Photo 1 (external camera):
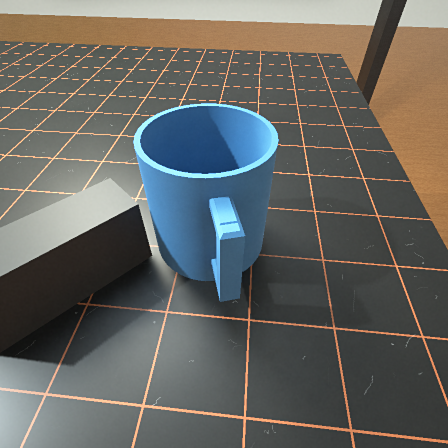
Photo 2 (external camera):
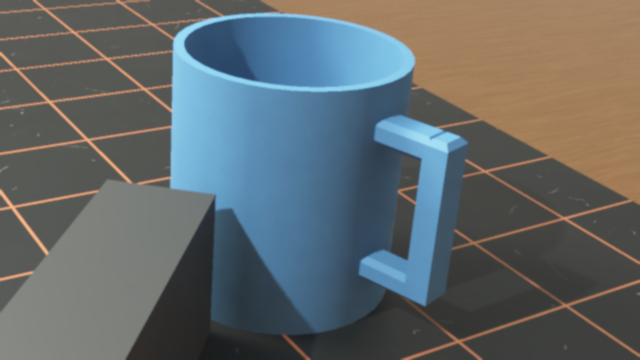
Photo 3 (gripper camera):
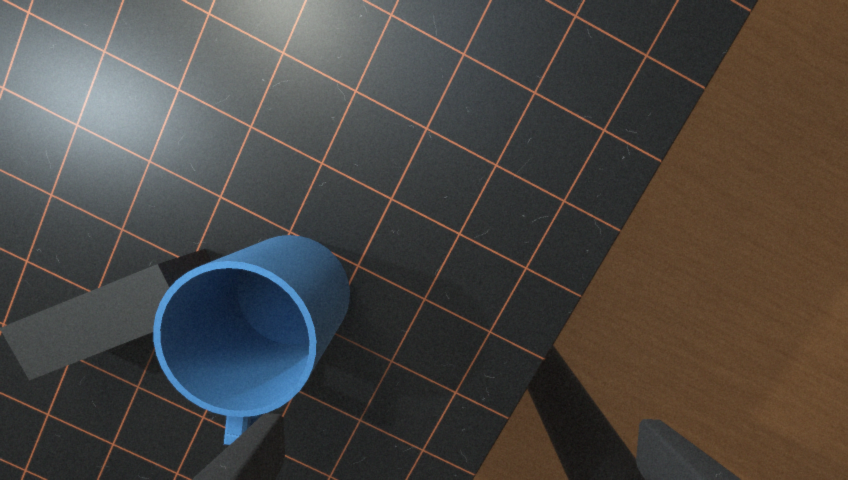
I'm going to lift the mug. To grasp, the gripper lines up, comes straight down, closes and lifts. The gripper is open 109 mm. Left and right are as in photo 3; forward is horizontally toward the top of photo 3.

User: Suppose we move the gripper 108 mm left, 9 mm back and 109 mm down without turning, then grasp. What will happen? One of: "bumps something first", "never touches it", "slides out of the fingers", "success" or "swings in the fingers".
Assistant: success
